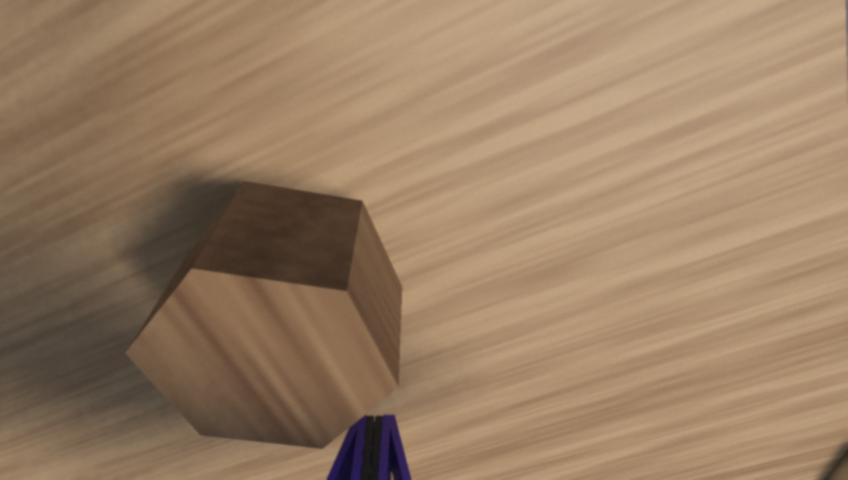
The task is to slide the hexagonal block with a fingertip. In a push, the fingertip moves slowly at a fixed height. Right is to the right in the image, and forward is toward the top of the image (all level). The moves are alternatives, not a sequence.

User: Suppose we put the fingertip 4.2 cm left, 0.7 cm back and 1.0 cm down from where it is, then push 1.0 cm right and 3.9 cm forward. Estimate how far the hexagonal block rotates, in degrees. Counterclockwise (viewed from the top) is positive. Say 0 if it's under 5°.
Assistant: -8

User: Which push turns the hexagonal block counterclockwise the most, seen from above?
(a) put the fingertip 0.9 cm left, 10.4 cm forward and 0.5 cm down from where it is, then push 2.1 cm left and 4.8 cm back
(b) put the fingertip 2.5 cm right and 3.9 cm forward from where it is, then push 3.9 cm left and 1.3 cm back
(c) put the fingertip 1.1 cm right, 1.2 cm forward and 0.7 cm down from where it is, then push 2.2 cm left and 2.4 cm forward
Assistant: (a)
